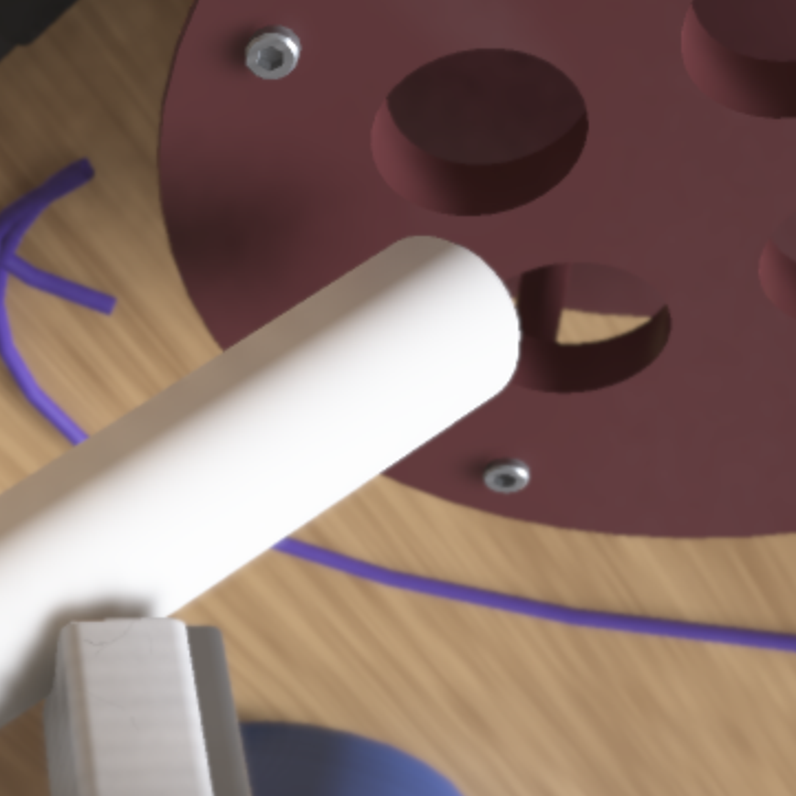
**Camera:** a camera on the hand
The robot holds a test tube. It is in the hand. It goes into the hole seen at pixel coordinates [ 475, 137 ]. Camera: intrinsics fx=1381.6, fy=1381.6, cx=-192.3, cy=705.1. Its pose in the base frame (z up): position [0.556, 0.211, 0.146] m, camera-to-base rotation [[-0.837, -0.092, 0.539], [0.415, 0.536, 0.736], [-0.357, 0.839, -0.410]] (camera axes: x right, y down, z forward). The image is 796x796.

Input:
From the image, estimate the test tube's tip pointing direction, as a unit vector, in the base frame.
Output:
[-0.54, 0.19, -0.82]

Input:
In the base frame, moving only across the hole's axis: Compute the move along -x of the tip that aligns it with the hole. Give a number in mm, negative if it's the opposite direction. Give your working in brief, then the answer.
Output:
Move right ≈ -1.2 mm, along [-0.97, 0.23, 0.00]
Move to the far side ≈ -11.1 mm, along [0.23, 0.97, 0.00]
x: -1.2 × -0.97 + -11.1 × 0.23 = -1.4 mm
Answer: 1.4

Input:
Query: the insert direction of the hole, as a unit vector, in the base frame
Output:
[0.00, 0.00, -1.00]

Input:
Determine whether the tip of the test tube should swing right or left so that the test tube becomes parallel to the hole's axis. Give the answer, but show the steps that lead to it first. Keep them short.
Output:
Tip at (449, 315)
30 mm back along its center line: (182, 490)
If it were straight, that would be at (385, 593)
The difference has a component of 221.7 px left
At about 12.98 px/mm, that's 221.7 / 12.98 = 17.1 mm
Its back end leans asin(17.1 / 30) = 35° that way, so its tip points right
Answer: left

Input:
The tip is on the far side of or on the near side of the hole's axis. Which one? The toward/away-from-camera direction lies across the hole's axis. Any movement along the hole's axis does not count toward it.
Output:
far side

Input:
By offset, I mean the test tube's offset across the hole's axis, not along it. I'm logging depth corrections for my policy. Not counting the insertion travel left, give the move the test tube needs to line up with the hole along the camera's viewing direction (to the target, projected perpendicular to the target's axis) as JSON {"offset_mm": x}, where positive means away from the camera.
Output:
{"offset_mm": -11.1}

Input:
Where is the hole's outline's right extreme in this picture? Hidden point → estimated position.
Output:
(585, 143)

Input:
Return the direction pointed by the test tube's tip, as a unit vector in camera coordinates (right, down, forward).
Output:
[0.82, -0.54, 0.19]

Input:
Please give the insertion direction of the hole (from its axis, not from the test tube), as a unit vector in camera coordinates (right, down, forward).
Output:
[0.36, -0.84, 0.41]

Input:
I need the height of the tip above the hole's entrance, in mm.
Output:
9.1

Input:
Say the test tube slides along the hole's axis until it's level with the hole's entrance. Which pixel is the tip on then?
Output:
(466, 242)
